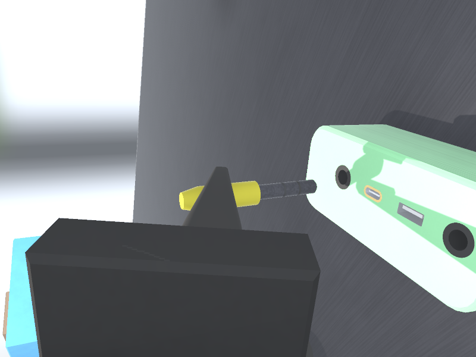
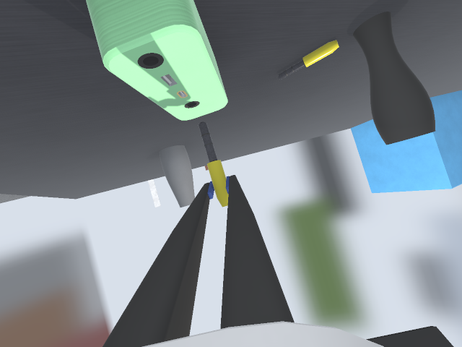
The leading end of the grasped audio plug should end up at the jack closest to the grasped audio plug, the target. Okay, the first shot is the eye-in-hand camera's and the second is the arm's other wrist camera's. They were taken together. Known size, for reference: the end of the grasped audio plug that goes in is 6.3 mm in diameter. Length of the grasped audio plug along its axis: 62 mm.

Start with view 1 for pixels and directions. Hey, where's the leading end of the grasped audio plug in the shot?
(314, 186)

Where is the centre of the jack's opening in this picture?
(342, 177)

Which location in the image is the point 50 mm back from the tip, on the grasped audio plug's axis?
(210, 197)

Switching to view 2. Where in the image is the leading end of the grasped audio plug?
(202, 122)

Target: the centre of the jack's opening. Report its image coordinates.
(192, 104)

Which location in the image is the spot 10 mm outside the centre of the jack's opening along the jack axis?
(195, 117)

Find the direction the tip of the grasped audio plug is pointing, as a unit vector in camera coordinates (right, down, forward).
[-0.29, -0.95, 0.07]

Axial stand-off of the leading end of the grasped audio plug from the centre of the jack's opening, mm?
15 mm

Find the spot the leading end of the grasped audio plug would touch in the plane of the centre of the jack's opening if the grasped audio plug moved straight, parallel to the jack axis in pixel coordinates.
(196, 103)

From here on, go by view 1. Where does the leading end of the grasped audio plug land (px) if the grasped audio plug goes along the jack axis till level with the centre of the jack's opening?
(341, 183)

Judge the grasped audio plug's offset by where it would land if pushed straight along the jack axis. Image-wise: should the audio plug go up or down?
Up

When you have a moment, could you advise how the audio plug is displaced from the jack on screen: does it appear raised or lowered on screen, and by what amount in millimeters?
Lowered, 3 mm

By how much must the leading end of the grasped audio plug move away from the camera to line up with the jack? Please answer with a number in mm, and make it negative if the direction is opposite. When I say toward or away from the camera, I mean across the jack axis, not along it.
-1

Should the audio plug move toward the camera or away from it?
toward

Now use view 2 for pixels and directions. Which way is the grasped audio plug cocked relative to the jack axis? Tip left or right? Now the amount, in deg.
0°

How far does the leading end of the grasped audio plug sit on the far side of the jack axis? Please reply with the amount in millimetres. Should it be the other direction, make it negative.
-1

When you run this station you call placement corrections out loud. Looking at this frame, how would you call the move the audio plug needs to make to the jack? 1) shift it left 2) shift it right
1

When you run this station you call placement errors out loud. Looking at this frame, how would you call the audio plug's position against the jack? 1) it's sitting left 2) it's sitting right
2
